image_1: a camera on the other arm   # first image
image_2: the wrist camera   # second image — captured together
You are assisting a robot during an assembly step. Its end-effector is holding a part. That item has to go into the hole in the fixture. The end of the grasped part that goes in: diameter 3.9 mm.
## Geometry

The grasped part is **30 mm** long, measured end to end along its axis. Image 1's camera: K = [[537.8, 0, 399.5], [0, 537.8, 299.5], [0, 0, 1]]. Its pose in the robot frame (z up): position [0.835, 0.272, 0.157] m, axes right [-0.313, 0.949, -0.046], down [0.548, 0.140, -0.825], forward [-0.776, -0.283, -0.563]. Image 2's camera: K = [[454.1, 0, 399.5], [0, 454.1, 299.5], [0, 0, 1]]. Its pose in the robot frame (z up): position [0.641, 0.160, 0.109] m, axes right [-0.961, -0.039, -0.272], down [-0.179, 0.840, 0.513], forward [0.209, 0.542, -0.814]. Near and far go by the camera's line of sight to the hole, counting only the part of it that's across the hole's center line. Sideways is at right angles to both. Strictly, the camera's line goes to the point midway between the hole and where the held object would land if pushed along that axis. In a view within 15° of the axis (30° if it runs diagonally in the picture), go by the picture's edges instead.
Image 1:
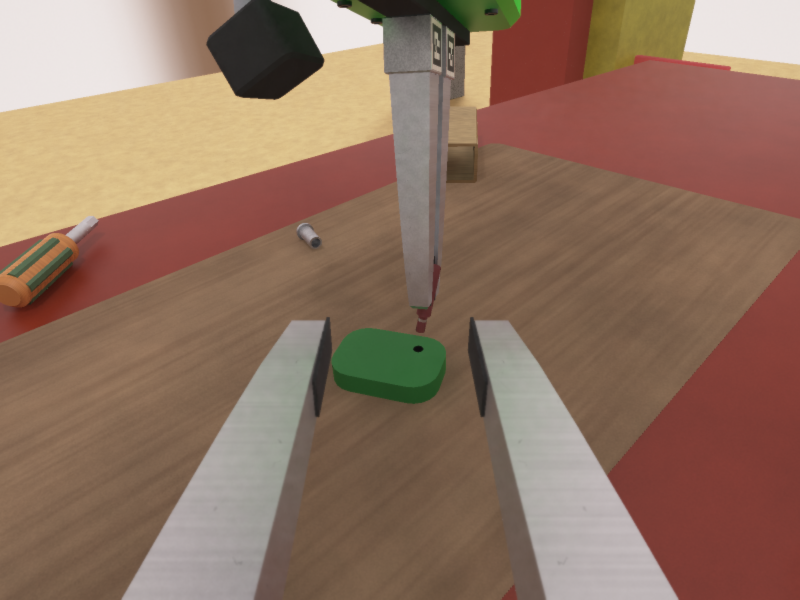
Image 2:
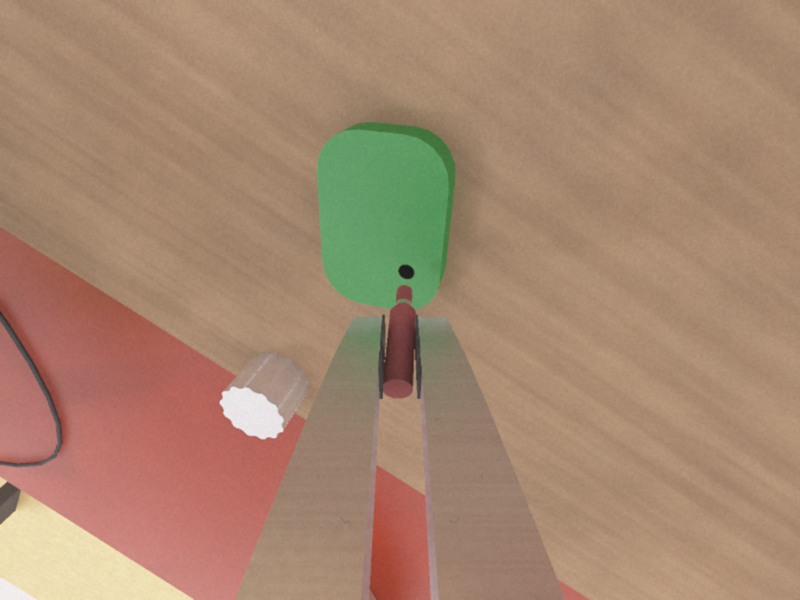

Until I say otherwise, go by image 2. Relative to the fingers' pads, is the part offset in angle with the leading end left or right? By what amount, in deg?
Right, 3°
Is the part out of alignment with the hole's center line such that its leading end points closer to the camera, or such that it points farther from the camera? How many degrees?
Closer, 3°
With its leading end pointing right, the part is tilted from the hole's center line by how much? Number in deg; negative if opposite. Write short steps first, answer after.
Leading end at (404, 290)
20 mm back along its center line: (400, 352)
If it were straight, that would be at (379, 338)
The difference has a component of 25.1 px right
At about 4.78 px/mm, that's 25.1 / 4.78 = 5.3 mm
Its back end leans asin(5.3 / 20) = 15° that way, so its leading end points left
So: -15
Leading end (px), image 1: (420, 331)
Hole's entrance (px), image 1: (418, 348)
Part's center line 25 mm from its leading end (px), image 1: (431, 277)
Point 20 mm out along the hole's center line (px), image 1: (416, 311)
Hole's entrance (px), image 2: (406, 271)
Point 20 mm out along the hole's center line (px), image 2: (382, 313)
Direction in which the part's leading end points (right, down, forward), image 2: [0.05, -0.66, 0.75]
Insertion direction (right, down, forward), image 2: [0.27, -0.51, 0.81]
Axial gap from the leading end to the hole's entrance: 8.4 mm
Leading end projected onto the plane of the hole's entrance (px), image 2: (413, 274)
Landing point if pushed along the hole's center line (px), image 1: (420, 346)
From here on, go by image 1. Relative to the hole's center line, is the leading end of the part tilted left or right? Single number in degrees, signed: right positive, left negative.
-12
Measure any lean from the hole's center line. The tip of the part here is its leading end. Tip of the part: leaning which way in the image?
Left
